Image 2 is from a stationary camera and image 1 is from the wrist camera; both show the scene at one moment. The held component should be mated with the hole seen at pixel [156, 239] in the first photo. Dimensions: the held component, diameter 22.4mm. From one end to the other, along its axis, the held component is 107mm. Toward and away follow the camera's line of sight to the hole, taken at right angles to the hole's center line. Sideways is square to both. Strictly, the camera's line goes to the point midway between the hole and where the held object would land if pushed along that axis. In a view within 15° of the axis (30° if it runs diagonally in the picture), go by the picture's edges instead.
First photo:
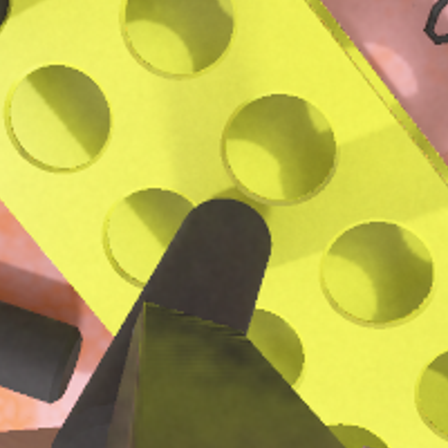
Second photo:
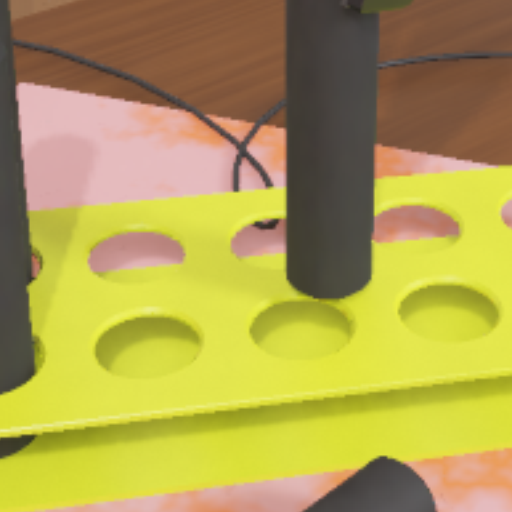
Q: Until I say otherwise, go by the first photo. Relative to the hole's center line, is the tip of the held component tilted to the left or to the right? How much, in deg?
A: 0°

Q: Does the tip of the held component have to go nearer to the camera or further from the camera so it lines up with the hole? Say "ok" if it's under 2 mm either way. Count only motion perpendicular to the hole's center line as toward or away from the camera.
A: Further

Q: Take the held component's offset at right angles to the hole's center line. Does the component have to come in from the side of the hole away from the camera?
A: No
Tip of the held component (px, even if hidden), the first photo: (226, 240)
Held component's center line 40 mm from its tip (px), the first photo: (198, 302)
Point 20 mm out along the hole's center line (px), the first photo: (138, 267)
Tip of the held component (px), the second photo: (328, 278)
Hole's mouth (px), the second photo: (300, 324)
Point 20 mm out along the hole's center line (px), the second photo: (301, 258)
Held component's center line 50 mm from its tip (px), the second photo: (331, 110)
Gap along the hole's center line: 2 mm
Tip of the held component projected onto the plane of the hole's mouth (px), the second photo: (328, 285)
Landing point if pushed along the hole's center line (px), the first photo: (227, 237)
